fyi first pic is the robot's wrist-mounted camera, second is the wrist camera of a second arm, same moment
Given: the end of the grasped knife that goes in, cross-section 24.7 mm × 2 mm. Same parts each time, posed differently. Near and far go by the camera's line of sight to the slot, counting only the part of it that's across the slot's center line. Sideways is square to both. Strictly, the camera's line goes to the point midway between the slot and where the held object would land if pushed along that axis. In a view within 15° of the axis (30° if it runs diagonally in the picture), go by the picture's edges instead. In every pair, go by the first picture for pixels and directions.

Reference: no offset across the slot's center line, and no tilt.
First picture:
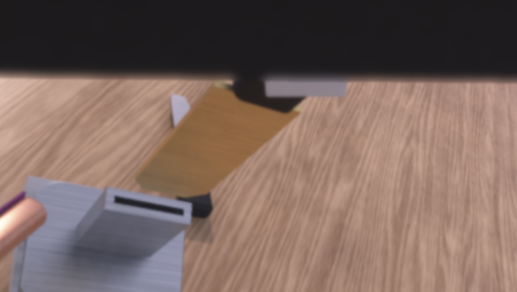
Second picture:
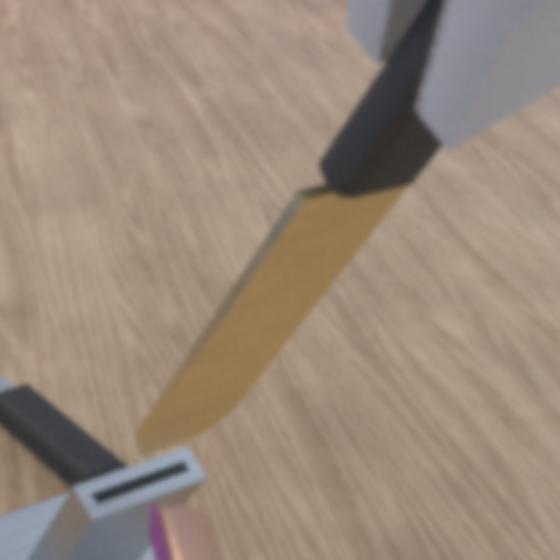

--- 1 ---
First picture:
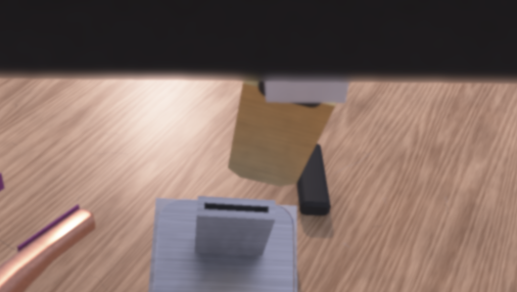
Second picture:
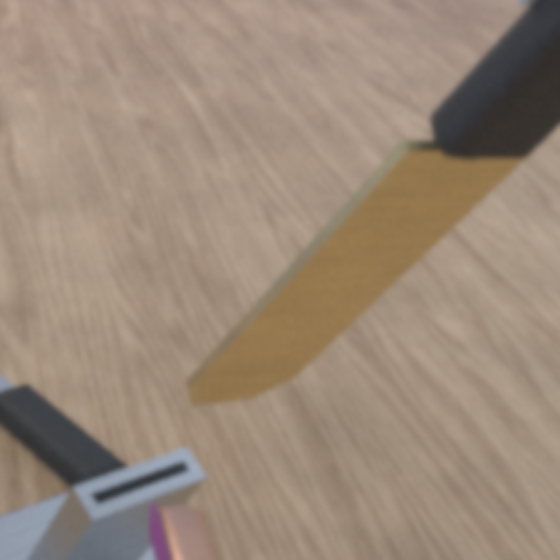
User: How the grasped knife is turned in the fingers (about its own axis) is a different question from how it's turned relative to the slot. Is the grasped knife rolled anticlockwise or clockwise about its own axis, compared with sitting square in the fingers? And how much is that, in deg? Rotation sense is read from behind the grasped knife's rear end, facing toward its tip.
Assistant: clockwise, 10°

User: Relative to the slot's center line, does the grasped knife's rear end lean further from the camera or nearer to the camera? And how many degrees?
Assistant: nearer, 6°

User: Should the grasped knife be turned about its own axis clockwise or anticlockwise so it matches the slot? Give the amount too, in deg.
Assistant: anticlockwise, 10°
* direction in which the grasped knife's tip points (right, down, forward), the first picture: [-0.19, 0.27, 0.94]

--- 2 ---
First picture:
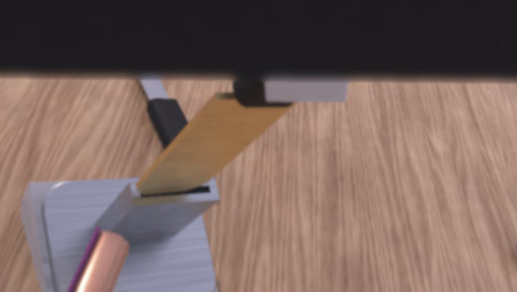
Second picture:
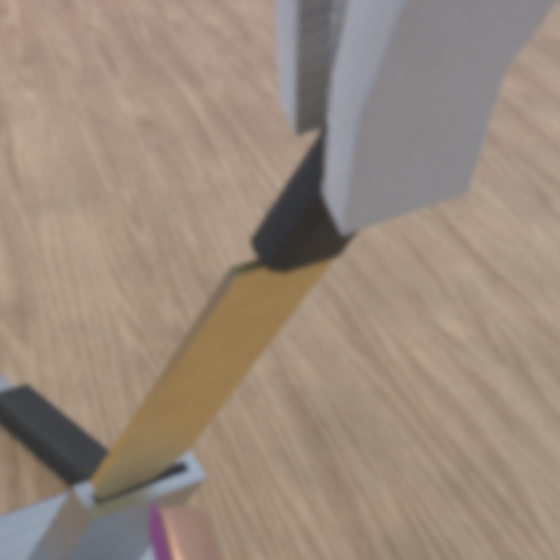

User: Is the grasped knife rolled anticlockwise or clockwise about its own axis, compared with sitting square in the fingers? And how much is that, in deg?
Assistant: anticlockwise, 17°

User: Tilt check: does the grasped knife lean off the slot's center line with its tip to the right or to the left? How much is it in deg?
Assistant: 0°

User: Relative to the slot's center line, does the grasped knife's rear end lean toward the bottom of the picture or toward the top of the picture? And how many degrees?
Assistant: 0°

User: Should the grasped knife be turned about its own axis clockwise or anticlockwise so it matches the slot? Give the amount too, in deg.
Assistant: clockwise, 2°

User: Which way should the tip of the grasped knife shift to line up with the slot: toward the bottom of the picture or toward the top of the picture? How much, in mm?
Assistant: up, 1.3 mm
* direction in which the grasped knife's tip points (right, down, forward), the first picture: [-0.52, 0.31, 0.79]

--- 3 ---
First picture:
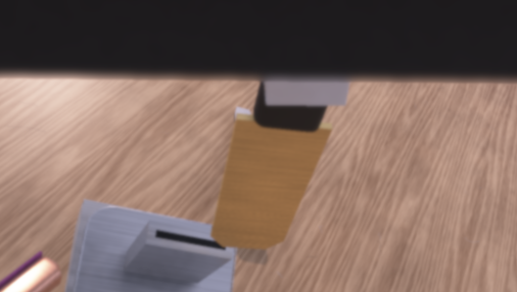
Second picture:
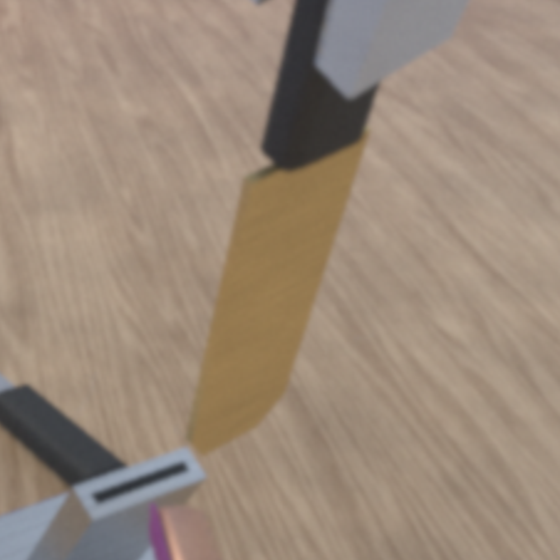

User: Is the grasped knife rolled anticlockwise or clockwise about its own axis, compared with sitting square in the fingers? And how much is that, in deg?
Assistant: 0°

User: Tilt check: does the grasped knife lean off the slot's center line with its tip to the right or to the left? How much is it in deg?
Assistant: right, 11°

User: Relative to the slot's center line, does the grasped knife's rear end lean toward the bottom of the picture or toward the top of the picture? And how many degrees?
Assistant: up, 12°

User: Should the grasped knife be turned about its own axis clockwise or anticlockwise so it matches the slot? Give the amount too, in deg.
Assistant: clockwise, 3°

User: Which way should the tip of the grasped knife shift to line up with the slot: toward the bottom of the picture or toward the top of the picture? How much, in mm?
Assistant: up, 3.8 mm
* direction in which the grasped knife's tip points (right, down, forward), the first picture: [-0.24, 0.48, 0.84]

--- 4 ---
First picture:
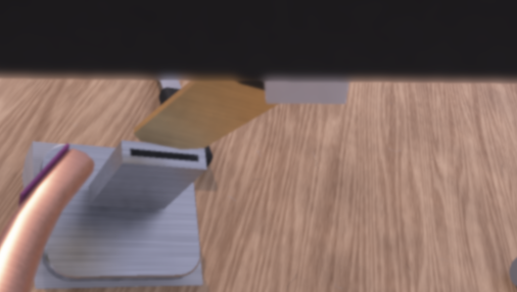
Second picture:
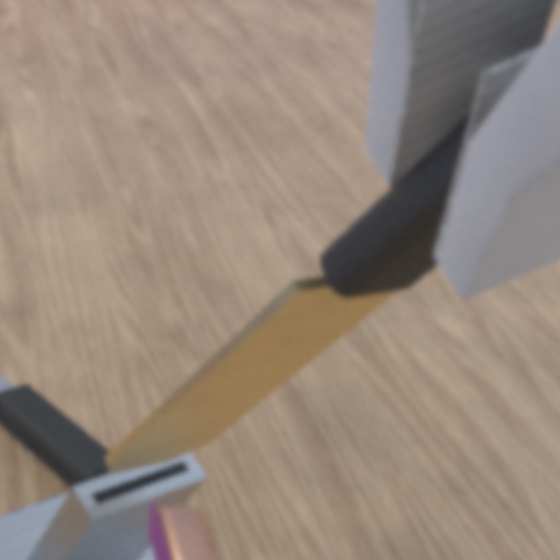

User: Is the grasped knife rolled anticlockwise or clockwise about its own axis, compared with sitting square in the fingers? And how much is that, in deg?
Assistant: anticlockwise, 3°

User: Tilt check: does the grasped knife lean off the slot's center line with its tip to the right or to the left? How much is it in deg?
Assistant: left, 6°

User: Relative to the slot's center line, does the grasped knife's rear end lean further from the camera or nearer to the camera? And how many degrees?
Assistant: nearer, 7°

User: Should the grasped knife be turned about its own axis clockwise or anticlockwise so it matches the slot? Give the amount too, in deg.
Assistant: anticlockwise, 6°

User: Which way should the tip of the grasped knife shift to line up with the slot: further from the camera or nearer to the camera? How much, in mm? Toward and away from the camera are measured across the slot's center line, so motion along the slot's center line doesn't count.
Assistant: further, 2.6 mm
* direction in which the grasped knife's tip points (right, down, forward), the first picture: [-0.54, 0.15, 0.83]

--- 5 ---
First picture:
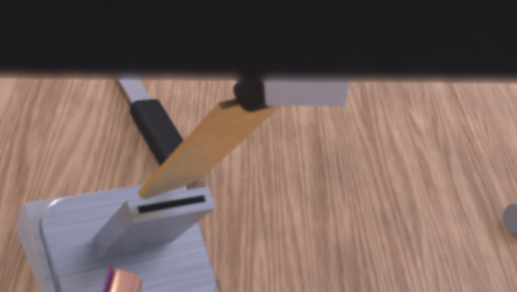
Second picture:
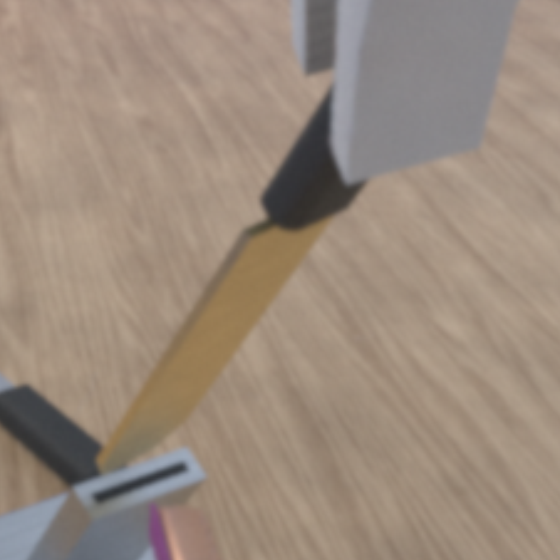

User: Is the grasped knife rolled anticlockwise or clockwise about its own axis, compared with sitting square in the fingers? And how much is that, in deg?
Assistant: anticlockwise, 30°

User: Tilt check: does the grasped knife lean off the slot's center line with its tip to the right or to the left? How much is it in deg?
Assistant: 0°

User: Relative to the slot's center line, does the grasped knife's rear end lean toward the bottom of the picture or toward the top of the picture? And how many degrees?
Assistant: 0°

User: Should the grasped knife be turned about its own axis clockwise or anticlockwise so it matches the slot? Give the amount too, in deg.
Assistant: clockwise, 9°

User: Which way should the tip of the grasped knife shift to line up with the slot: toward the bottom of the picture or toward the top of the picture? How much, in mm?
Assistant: down, 1.1 mm
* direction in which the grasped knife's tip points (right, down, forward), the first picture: [-0.52, 0.31, 0.79]
